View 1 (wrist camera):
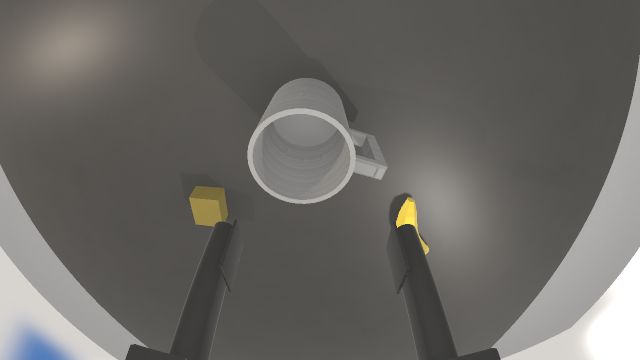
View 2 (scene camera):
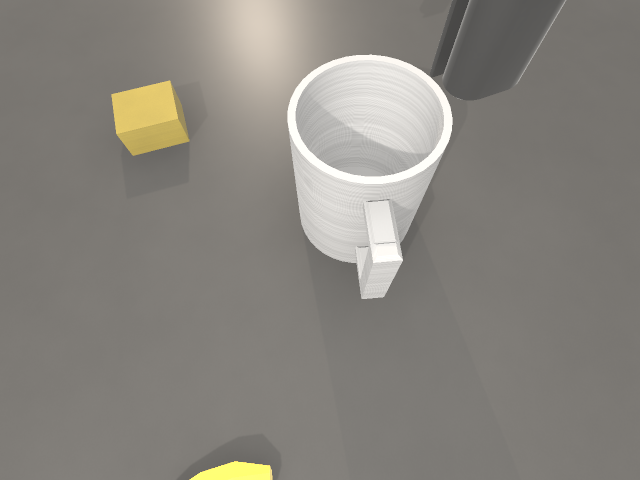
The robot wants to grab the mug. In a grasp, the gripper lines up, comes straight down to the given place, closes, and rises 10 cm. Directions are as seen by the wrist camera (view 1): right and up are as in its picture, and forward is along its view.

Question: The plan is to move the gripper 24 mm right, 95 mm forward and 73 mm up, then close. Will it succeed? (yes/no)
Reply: yes
